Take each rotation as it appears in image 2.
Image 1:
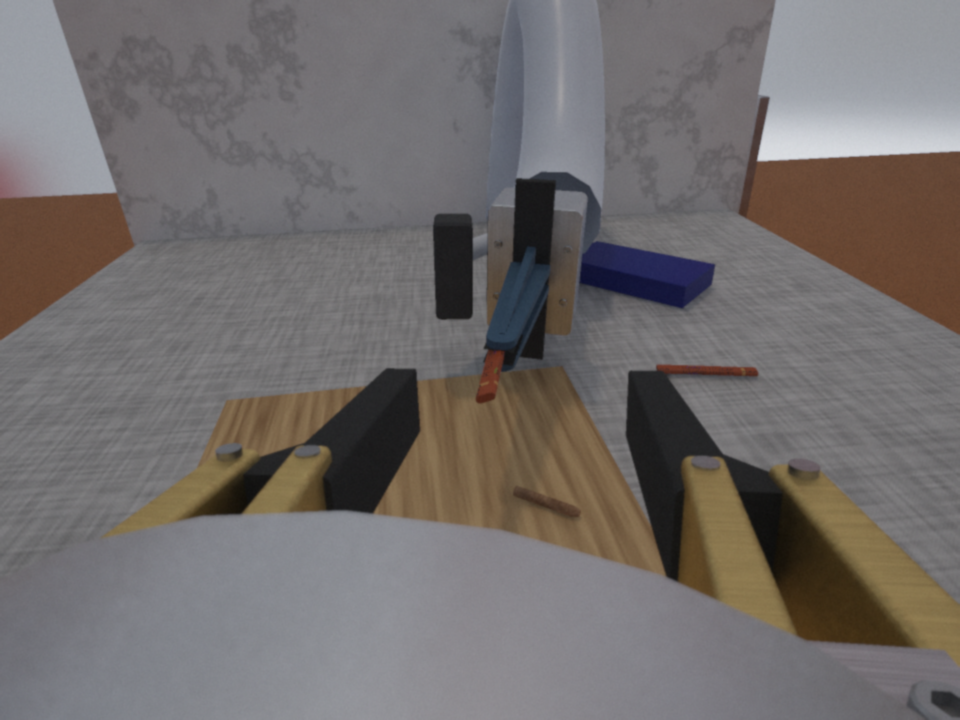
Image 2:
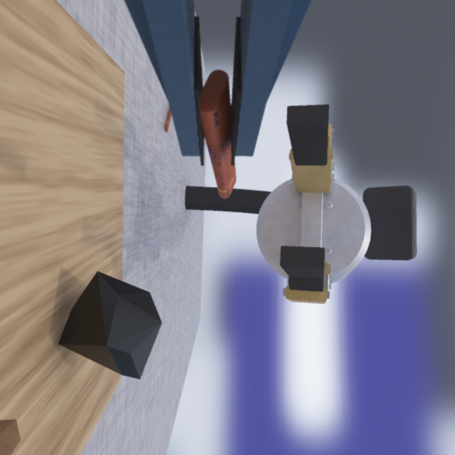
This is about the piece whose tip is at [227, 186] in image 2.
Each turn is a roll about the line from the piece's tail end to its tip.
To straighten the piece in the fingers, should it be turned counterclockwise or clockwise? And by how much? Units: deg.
counterclockwise, 24°

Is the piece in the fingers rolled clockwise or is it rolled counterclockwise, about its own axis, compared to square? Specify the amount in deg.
clockwise, 24°
